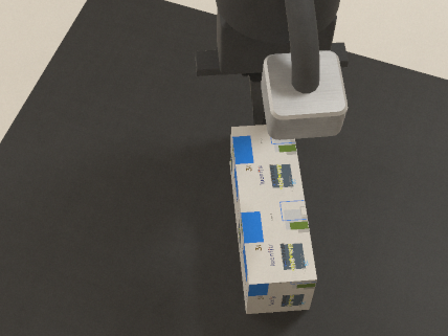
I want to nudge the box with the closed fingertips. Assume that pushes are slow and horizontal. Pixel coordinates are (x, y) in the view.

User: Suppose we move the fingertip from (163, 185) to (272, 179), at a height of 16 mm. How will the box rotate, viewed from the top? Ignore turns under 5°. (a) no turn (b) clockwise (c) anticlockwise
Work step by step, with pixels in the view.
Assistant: In the view, it goes mostly right.
The center of mass is at (269, 216).
The push's line passes above the center of mass.
Pushing right, above the center of mass, turns it clockwise.
Answer: b
